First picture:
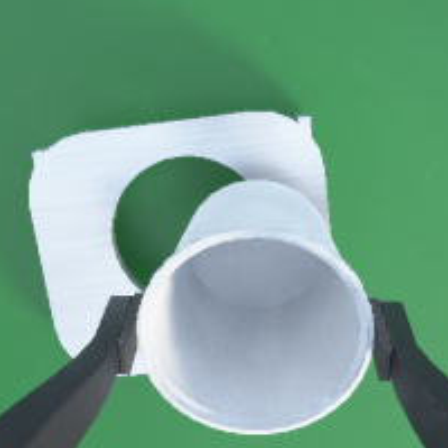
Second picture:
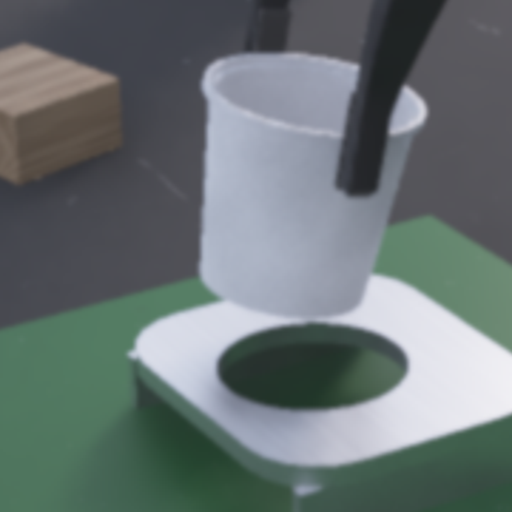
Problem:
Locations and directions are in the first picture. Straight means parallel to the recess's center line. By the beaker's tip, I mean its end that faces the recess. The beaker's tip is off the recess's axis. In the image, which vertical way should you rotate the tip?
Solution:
Down
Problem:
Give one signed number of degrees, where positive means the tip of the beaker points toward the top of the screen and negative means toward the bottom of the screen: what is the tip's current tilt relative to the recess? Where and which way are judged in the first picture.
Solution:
10
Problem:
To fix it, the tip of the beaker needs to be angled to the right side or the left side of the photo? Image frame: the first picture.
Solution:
It needs to be angled to the left side.
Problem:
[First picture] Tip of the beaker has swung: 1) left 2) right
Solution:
2
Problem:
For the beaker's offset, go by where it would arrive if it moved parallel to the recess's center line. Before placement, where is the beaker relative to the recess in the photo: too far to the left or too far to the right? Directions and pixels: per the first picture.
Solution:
It's too far to the right.
